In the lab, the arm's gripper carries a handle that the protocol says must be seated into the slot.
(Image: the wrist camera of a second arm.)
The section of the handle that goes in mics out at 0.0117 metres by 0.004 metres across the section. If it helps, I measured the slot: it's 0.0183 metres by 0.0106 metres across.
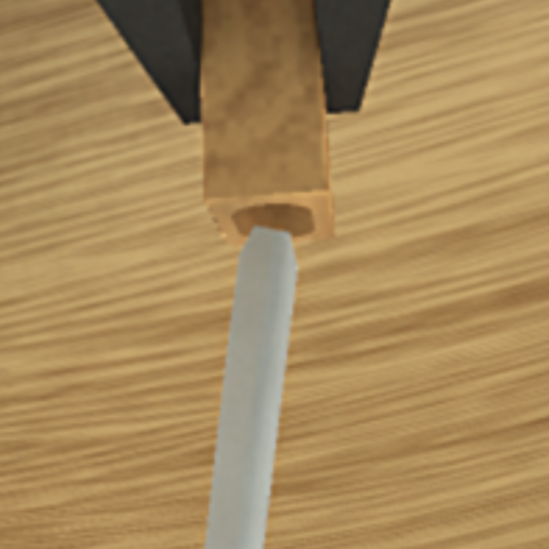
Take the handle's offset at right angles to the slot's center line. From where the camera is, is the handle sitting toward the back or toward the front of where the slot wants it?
front
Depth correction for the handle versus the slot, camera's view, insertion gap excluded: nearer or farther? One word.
farther
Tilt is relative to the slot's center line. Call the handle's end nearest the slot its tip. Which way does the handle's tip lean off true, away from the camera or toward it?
Toward
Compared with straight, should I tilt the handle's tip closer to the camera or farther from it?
Farther from the camera.
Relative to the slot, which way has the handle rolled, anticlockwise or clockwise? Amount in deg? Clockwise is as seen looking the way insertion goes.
clockwise, 32 degrees
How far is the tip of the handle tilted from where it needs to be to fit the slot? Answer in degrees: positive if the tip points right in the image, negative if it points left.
+10°
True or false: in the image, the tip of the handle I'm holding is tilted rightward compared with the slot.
True
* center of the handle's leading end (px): (271, 229)
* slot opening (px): (274, 222)
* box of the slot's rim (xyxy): [231, 203, 315, 239]
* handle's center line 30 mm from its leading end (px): (243, 461)
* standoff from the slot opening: 3.3 mm
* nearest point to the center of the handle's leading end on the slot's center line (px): (275, 246)
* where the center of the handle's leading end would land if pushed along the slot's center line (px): (270, 203)
